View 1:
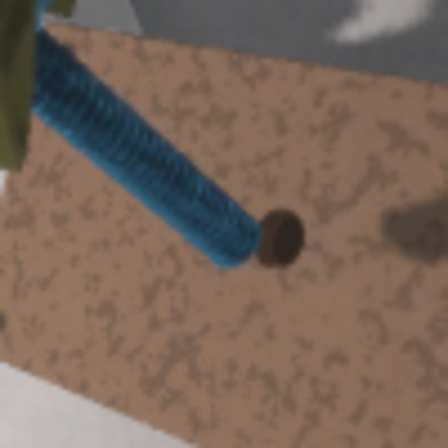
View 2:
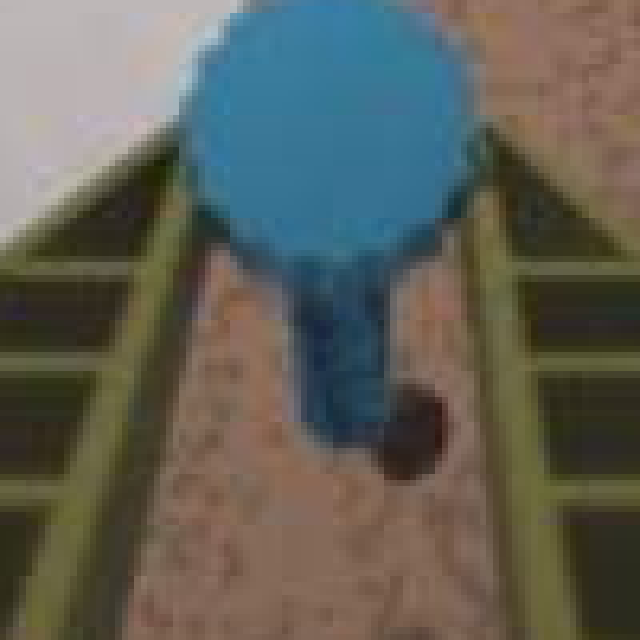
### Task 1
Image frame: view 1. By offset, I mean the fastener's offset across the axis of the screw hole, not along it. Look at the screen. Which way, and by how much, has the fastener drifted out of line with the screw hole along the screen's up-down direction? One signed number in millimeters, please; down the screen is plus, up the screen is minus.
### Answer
+1.9 mm

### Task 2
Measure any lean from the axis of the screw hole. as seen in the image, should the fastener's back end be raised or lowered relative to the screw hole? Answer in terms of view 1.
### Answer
it should be lowered.

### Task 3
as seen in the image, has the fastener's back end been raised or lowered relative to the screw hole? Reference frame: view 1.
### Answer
it's been raised.

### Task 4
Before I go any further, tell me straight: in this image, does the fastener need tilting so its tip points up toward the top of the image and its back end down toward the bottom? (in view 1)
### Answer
Yes

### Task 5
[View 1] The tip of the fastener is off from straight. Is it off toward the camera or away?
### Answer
toward

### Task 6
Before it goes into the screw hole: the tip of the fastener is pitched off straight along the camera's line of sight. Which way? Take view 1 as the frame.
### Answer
Toward the lens

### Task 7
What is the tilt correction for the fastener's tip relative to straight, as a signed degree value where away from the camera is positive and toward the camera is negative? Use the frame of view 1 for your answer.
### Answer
+8°
